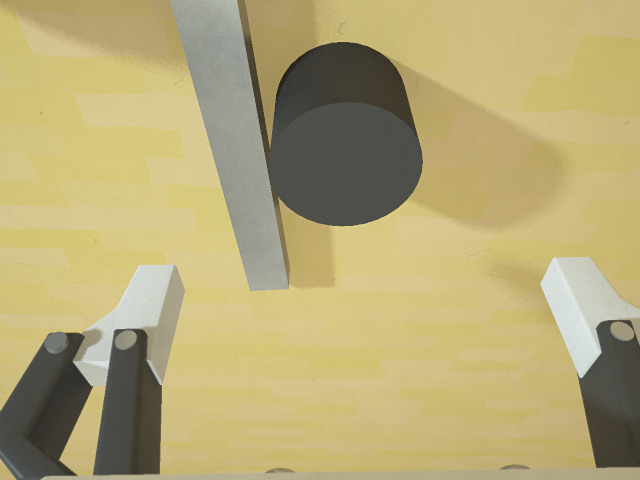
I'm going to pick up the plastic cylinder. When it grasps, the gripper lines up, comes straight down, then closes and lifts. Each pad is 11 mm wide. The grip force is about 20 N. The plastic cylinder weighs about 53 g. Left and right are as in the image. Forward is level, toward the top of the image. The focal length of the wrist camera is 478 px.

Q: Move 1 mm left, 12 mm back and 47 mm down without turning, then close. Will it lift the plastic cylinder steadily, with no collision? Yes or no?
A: No

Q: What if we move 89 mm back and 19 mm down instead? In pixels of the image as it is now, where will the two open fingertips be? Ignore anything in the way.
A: (233, 378) and (458, 374)

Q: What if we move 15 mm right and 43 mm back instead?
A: (253, 362) and (547, 357)

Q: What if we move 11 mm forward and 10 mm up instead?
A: (161, 281) and (576, 273)

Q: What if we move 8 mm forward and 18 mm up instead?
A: (158, 315) and (585, 308)
